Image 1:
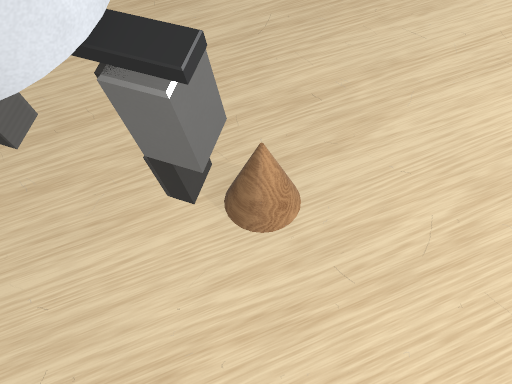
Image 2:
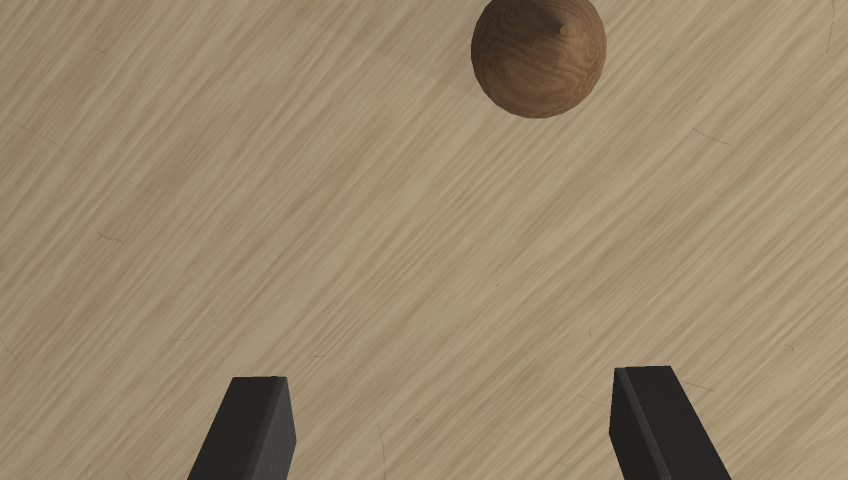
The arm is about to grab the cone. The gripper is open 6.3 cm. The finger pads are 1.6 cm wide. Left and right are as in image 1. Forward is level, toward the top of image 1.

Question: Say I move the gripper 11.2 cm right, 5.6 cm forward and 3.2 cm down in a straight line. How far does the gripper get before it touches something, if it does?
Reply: All the way
